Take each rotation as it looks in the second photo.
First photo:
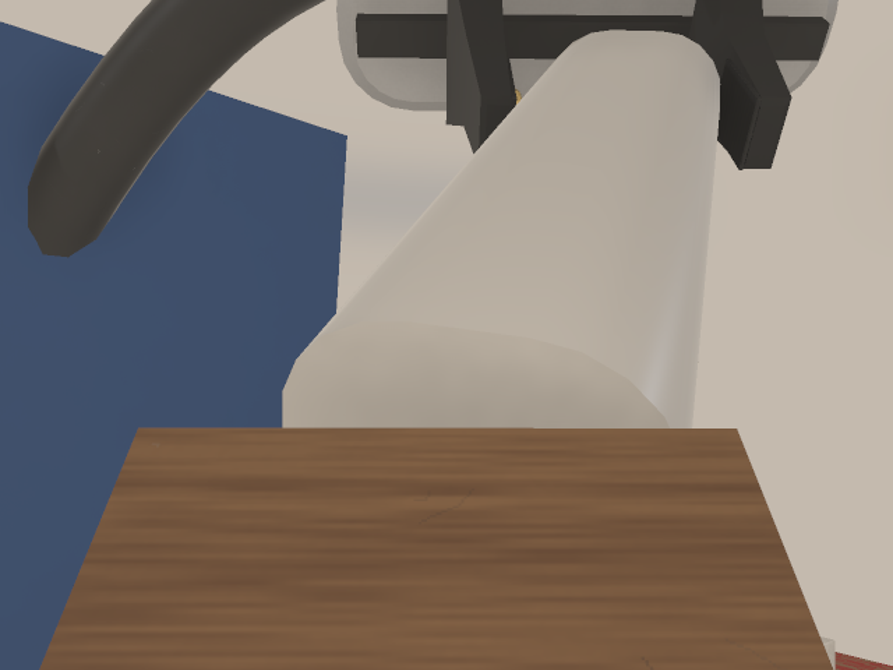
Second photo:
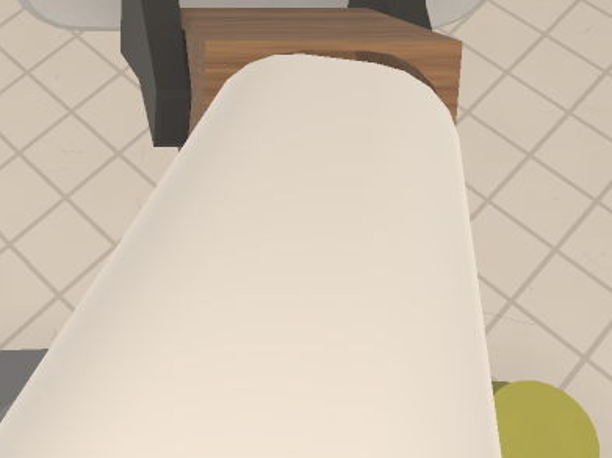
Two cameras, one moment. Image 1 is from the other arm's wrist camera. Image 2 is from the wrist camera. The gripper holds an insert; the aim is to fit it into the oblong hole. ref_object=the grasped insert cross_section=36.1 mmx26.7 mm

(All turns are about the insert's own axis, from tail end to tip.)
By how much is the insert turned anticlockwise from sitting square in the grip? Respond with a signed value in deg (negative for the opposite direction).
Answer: -2.4
